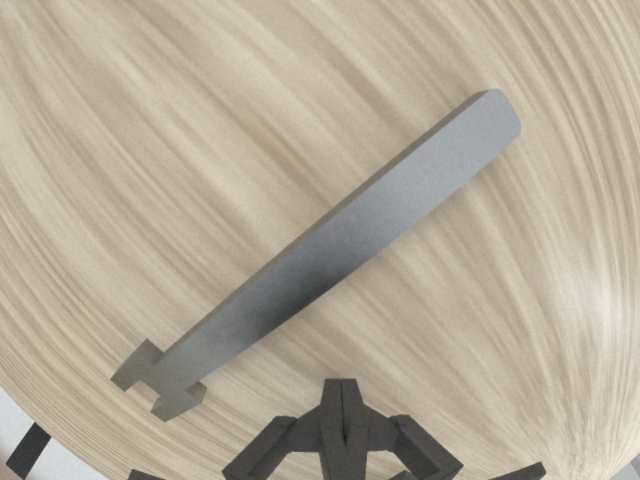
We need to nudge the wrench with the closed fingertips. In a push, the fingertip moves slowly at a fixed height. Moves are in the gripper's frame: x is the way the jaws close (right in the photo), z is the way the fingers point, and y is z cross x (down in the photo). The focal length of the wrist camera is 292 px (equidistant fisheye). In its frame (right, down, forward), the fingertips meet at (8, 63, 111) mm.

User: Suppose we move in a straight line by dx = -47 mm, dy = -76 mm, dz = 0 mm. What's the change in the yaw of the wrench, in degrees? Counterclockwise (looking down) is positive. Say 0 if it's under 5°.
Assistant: 28
